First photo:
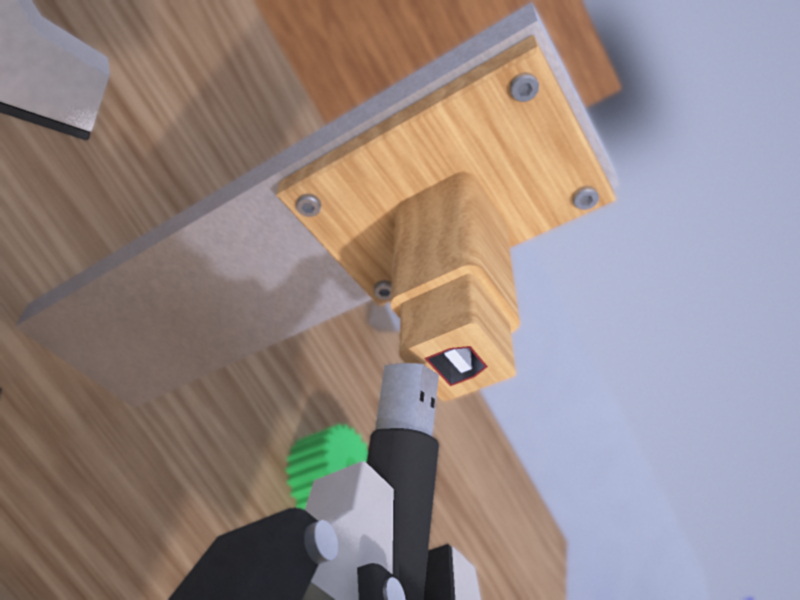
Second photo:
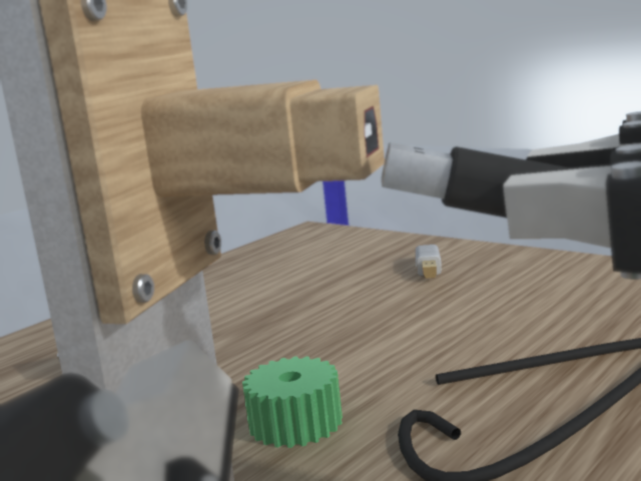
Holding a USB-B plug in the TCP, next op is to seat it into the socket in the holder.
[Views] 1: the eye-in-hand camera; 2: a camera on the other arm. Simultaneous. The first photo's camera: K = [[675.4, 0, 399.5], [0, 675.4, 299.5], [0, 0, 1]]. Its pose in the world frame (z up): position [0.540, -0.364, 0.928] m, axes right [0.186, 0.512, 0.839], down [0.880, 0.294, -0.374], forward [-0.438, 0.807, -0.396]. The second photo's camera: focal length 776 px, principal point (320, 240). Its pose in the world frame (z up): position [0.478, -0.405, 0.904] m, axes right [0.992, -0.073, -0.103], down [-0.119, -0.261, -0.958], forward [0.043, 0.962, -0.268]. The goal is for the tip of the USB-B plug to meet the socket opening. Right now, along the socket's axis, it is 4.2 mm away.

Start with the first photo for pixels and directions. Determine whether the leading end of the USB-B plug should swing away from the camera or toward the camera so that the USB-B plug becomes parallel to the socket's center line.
away

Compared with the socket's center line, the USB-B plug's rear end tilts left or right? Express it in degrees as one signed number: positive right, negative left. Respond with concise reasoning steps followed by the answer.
Leading end at (413, 370)
20 mm back along its center line: (399, 483)
If it were straight, that would be at (411, 468)
The difference has a component of 14.6 px left
At about 6.16 px/mm, that's 14.6 / 6.16 = 2.4 mm
Its rear end leans asin(2.4 / 20) = 7° that way, so its leading end points right
Answer: -7

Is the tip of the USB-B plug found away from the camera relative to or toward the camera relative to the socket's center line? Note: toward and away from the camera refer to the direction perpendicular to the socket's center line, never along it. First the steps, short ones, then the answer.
The first photo: leading end at (413, 370), socket at (458, 364)
The second photo: leading end at (384, 163), socket at (370, 130)
Let g be the gap along the axis, d the offset away from the first photo's camera, and s the offset to the right in the first photo
s ≈ -8.1 mm
In the first photo it looks 0.7 mm out along the axis: 0.76 g + 0.65 d + 0.03 s = 0.7
In the second photo it looks 2.4 mm out along the axis: 0.96 g + 0.25 d + 0.1 s = 2.4
Solving: g = 4.3 mm, d = -3.5 mm
Answer: toward

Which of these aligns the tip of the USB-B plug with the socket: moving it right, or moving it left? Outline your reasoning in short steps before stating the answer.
Leading end at (413, 370), socket at (458, 364)
Gap along the axis ≈ 4.2 mm
Pushed straight in, it lands at (413, 352)
Its miss has a component of 44.0 px left
Scale that way ≈ 5.42 px/mm
Offset = 44.0 / 5.42 = 8.1 mm
Answer: right
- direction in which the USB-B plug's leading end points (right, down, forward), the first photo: [0.13, -0.90, 0.42]
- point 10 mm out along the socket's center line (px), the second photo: (421, 128)
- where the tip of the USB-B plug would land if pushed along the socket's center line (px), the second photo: (363, 164)

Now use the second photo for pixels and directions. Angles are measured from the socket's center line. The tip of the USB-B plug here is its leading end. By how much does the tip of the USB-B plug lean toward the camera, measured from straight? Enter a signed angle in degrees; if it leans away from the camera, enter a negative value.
17°

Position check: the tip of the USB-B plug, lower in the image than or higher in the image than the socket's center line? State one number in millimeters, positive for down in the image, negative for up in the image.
+6.3

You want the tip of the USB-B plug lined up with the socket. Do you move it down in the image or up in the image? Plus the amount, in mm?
up, 6.3 mm
